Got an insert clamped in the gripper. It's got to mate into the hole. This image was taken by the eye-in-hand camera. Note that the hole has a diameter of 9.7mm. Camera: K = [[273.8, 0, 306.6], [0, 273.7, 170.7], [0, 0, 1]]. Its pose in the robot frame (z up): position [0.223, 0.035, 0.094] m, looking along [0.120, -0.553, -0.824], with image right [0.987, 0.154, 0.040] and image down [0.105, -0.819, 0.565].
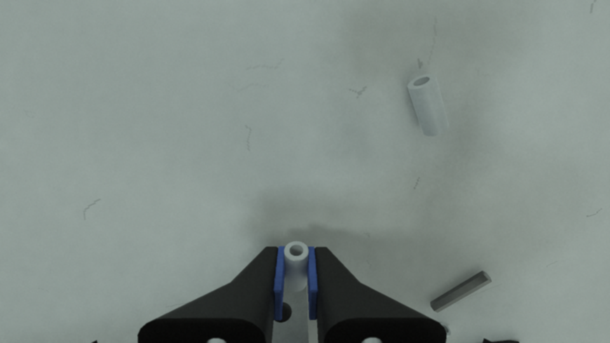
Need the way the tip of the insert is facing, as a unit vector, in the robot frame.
[0.13, -0.99, -0.02]
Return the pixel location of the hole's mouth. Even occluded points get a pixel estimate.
(281, 312)
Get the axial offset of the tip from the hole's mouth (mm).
24 mm
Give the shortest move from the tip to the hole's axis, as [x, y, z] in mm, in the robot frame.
[-6.4, -0.8, -0.7]
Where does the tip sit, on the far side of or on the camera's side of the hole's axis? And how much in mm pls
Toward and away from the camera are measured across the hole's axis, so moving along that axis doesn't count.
camera's side, 1 mm
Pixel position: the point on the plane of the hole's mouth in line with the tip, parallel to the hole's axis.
(295, 313)
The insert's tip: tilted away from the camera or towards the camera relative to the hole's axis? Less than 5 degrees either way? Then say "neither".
neither
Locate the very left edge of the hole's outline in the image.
(270, 312)
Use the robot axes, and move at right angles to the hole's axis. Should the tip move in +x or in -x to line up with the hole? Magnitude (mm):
-x, 6 mm
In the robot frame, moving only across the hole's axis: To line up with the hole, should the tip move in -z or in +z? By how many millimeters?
-z, 1 mm
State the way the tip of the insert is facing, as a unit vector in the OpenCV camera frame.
[-0.03, 0.82, 0.58]
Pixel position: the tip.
(296, 281)
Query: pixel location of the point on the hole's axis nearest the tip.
(280, 280)
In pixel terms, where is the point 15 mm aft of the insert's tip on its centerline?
(296, 258)
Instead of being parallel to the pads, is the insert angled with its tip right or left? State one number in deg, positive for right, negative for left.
0
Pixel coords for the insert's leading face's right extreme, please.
(306, 281)
